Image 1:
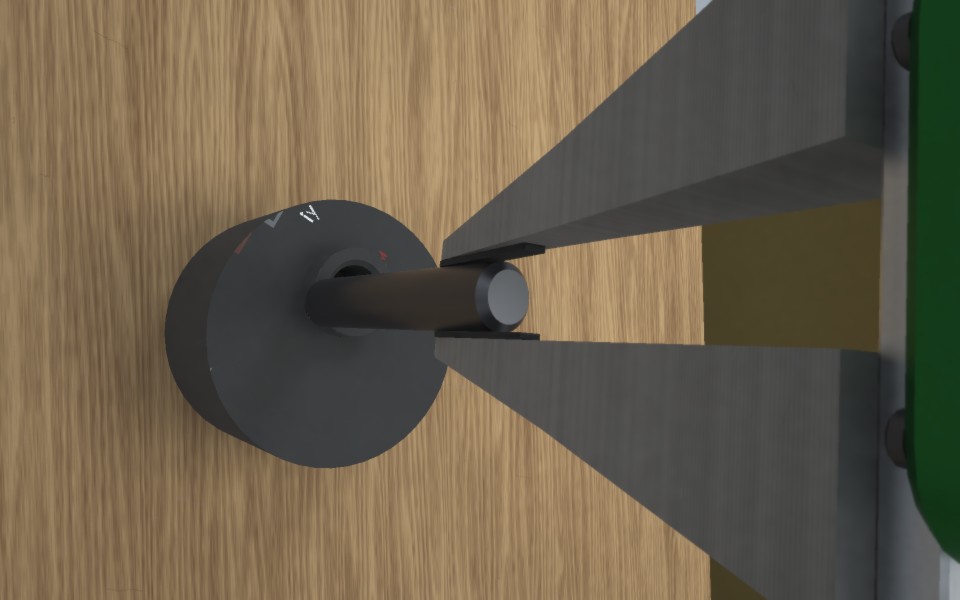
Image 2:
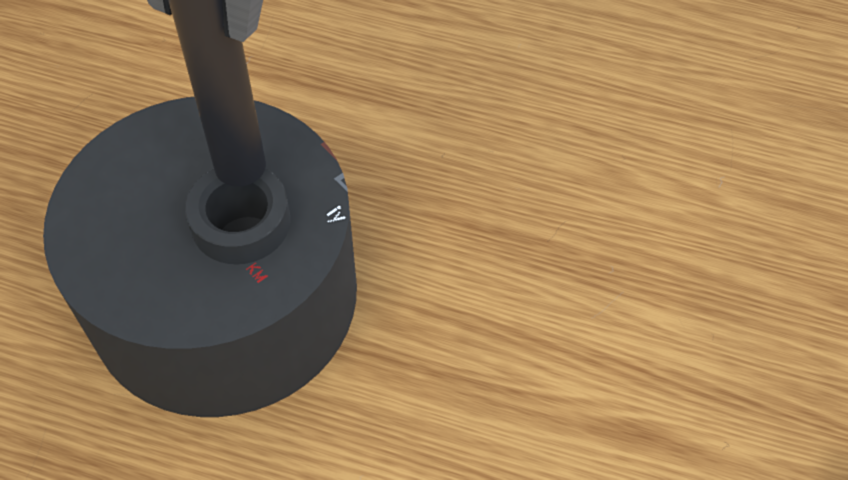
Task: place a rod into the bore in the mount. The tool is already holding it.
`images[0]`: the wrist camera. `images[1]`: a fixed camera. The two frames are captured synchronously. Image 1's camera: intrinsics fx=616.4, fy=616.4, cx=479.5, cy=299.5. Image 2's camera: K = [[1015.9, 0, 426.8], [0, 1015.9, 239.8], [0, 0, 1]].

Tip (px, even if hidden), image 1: (325, 303)
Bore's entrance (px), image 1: (357, 292)
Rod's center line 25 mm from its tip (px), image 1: (361, 301)
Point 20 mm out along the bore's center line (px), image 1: (387, 290)
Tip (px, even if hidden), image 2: (241, 169)
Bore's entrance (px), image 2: (235, 202)
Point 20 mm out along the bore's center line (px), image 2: (225, 164)
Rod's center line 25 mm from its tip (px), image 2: (229, 119)
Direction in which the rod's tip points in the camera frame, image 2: [-0.02, 0.53, 0.85]
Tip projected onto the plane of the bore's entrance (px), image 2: (241, 169)
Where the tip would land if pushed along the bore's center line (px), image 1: (325, 303)
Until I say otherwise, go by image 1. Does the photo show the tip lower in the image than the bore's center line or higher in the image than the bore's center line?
Lower
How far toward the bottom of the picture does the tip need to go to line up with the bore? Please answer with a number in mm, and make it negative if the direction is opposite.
-3
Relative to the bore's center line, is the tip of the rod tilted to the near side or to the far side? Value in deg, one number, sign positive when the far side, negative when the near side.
0
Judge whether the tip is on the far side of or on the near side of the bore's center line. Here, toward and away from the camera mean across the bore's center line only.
Near side
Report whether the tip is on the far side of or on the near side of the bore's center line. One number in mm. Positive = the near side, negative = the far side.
12
